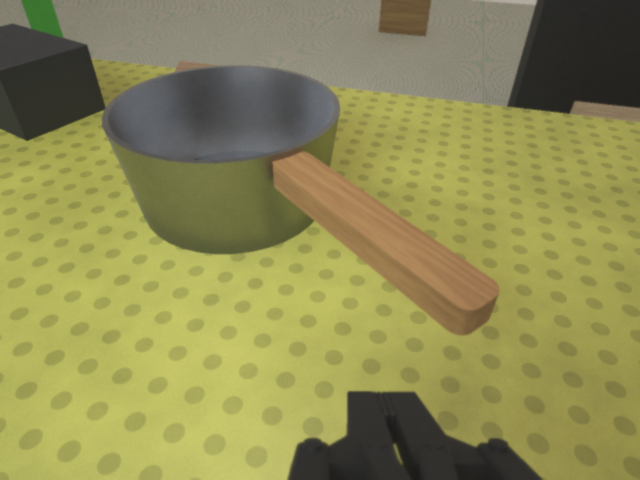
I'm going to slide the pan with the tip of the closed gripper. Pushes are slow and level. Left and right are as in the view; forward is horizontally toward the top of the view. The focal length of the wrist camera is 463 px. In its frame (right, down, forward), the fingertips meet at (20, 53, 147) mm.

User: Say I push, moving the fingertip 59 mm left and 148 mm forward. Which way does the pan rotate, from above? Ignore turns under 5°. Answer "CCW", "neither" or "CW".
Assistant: neither
